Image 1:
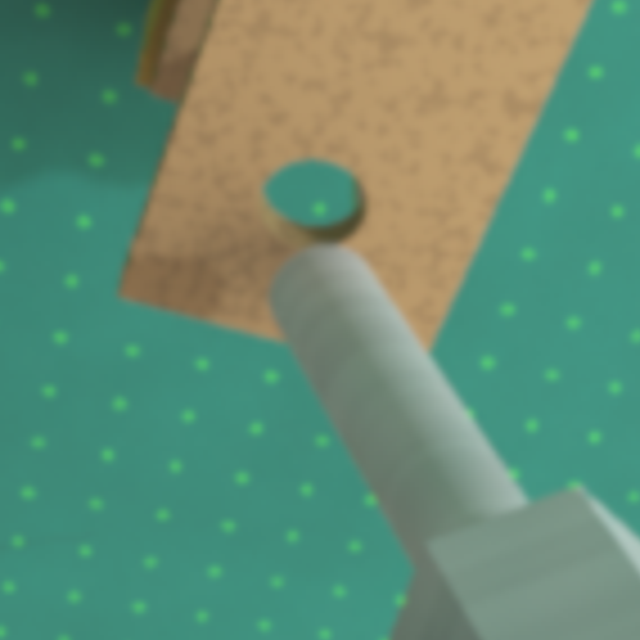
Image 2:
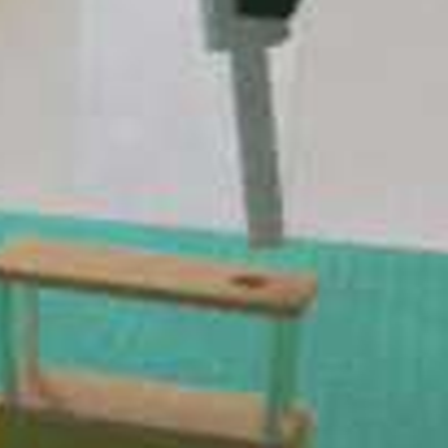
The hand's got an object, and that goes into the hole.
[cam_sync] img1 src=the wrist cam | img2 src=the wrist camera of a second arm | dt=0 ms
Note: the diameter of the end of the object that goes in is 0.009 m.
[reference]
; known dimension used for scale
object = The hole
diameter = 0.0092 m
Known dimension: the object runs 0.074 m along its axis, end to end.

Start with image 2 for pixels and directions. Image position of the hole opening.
(250, 281)

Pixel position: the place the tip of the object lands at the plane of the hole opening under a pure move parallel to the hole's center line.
(265, 281)

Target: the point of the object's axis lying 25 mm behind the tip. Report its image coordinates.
(257, 142)

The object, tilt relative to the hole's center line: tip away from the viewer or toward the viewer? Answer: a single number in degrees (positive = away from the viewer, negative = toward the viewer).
-15

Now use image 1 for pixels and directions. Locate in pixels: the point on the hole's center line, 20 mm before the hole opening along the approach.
(311, 343)

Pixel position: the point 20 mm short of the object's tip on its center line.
(394, 411)

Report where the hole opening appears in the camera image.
(313, 204)

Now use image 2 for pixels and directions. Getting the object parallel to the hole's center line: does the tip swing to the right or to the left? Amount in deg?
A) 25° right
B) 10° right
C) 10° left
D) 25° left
C

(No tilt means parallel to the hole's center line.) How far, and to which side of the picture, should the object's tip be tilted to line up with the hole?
10° to the left

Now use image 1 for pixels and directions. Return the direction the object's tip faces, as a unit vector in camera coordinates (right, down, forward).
[-0.40, -0.47, 0.78]

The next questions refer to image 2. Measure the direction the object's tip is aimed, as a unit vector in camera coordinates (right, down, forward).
[0.10, 0.96, 0.24]

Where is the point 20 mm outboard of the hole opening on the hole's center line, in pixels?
(255, 199)

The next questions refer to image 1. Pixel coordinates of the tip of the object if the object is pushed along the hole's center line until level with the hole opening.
(321, 241)

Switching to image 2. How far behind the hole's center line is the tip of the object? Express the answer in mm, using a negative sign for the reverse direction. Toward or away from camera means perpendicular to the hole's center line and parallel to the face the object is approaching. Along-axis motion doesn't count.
+1.2

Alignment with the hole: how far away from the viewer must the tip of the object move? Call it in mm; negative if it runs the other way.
-1.2

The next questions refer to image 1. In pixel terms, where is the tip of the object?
(321, 293)

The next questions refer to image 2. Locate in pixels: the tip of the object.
(267, 249)
